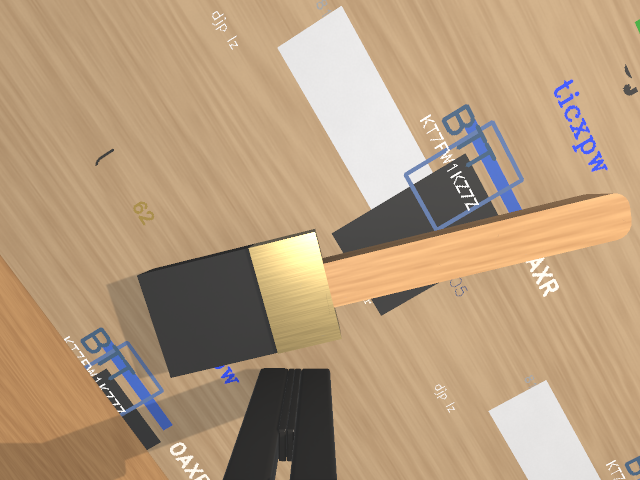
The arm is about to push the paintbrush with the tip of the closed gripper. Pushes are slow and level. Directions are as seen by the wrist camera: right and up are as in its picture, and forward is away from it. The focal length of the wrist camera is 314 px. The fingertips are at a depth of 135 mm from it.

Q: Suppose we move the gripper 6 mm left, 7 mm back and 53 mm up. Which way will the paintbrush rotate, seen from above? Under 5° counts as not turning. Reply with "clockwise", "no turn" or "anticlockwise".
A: clockwise
